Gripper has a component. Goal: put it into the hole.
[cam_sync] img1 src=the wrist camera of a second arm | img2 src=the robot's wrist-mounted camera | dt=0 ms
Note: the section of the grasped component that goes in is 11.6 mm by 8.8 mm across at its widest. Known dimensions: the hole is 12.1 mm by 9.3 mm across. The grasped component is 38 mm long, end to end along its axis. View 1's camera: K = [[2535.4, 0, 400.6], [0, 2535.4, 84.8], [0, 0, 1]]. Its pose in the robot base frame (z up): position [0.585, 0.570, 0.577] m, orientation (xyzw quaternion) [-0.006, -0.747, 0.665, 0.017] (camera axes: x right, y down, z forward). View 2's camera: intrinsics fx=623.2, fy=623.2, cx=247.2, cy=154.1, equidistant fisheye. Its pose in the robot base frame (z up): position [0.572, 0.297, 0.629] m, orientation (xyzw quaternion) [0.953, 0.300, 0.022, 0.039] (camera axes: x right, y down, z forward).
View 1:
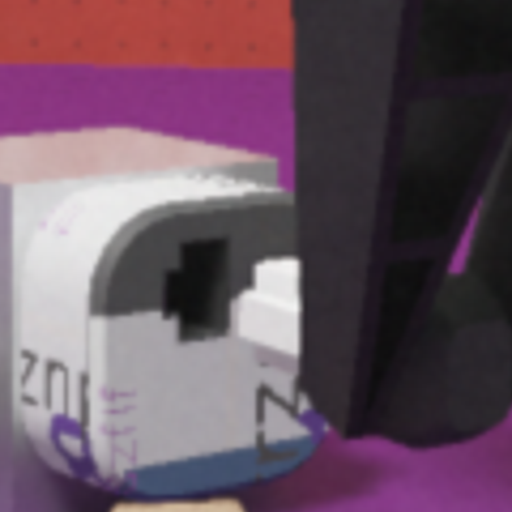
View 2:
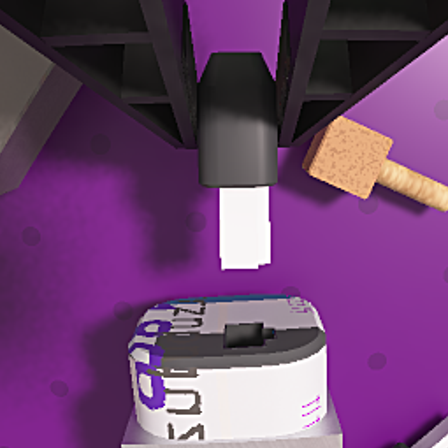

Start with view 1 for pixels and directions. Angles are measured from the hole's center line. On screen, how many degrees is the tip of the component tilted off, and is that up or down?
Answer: 2°, up
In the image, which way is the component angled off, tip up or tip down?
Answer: Tip up
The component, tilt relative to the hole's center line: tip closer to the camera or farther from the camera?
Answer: Farther
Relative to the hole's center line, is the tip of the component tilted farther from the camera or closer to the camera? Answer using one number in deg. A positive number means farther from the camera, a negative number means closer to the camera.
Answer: 2
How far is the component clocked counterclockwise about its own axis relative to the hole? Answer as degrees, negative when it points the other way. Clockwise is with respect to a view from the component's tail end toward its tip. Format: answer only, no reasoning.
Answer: 0
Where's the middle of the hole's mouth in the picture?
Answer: (203, 289)
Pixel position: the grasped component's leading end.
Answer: (277, 309)
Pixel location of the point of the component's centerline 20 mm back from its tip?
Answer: (378, 342)
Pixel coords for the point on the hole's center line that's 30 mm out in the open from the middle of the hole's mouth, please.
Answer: (356, 331)
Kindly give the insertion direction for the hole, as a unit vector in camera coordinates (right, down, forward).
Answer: [-0.64, -0.10, 0.76]
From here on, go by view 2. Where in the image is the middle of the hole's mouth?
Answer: (244, 335)
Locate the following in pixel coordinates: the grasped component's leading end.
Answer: (239, 261)
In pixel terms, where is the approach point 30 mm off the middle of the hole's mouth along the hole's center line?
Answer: (235, 181)
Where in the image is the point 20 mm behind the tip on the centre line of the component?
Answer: (237, 154)
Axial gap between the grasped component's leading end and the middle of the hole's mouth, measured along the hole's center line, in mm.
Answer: 14.9 mm
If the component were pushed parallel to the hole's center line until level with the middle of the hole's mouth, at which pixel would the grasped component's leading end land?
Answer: (244, 335)
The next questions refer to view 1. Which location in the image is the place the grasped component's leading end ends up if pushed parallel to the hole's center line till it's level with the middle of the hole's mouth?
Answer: (204, 289)
